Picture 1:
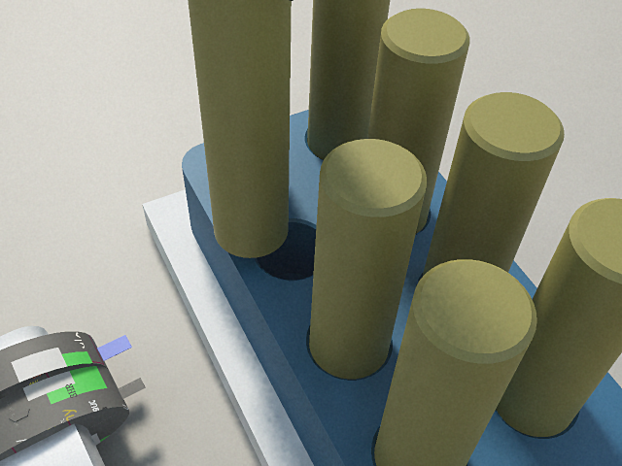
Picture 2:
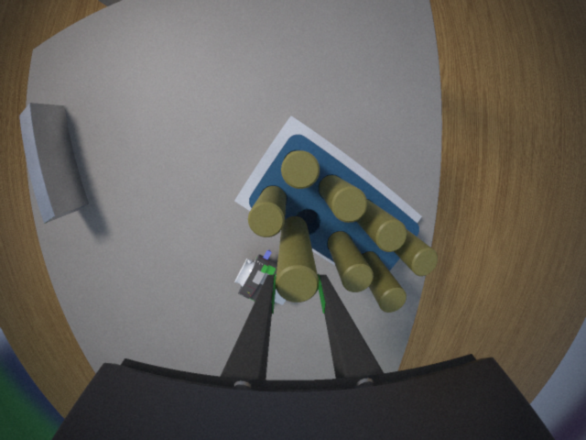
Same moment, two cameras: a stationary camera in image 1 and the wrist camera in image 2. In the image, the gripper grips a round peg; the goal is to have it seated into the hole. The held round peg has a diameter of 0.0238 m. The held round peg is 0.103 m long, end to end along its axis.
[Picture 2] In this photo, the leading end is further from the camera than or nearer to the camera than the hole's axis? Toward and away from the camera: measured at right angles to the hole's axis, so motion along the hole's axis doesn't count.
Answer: further
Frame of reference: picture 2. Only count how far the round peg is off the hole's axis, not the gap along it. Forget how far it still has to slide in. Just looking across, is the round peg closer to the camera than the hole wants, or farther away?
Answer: farther away
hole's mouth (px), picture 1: (291, 248)
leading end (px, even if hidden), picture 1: (251, 231)
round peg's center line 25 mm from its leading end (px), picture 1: (248, 177)
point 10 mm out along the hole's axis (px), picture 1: (292, 229)
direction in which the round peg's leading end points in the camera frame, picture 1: [-0.03, 0.63, 0.78]
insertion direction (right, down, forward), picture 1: [-0.03, 0.63, 0.78]
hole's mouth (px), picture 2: (307, 221)
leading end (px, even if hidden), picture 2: (294, 228)
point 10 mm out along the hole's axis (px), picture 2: (308, 225)
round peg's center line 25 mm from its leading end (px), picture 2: (294, 237)
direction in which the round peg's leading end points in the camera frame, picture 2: [-0.01, -0.27, 0.96]
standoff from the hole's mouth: 5.9 mm
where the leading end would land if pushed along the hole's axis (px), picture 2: (294, 226)
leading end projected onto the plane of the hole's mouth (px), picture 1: (251, 242)
